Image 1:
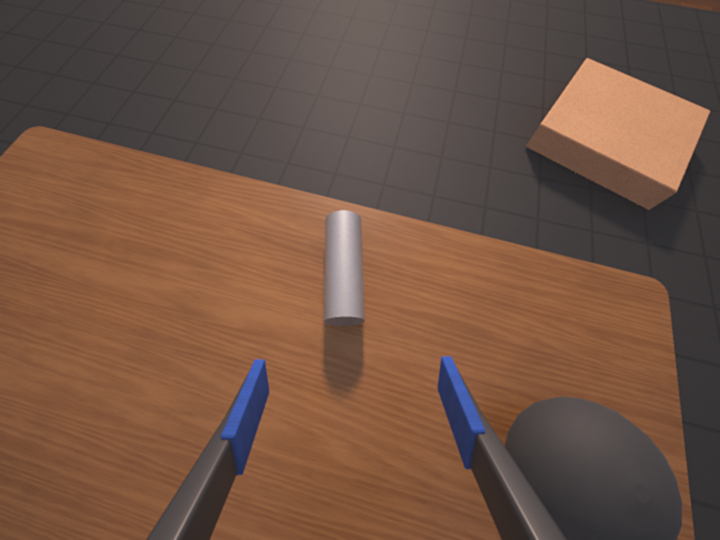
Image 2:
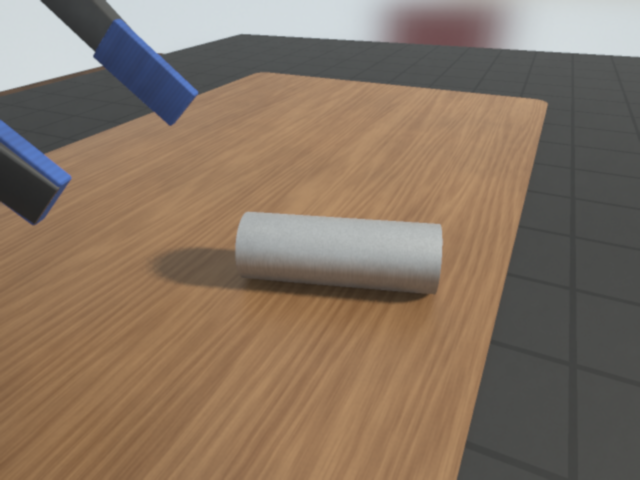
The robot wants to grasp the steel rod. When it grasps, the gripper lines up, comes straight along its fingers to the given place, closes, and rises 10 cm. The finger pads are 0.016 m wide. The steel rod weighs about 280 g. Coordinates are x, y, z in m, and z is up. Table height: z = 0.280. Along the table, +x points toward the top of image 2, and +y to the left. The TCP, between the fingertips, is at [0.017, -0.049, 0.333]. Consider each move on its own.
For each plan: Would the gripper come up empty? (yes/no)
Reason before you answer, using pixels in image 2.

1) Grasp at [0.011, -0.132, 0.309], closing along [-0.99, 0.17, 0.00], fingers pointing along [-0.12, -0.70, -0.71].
Open fingertips: [369, 278] and [383, 168]
Their height above the table: 0.029 m
Way in: clear.
The fingers overlap it by 0.002 m from their tips.
They meet a corner or a slope.
That's too steep for friction to hold.
Answer: yes

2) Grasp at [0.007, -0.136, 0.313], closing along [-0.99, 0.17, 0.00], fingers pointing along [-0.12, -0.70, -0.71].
Open fingertips: [388, 276] and [396, 162]
Their height above the table: 0.033 m
Way in: clear.
Between the pads: nothing. They close 0.004 m to the side of it.
Answer: yes

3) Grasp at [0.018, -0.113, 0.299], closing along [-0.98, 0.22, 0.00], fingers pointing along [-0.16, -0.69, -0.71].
Open fingertips: [298, 291] and [343, 183]
Their height above the table: 0.019 m
Way in: clear.
The fingers overlap it by 0.016 m from their tips.
Width at the pads: 0.025 m
Once gripped, the pads press on it head-on.
Weight: about 280 g
Center of mass: [338, 251]
The pads can hold that.
Answer: no
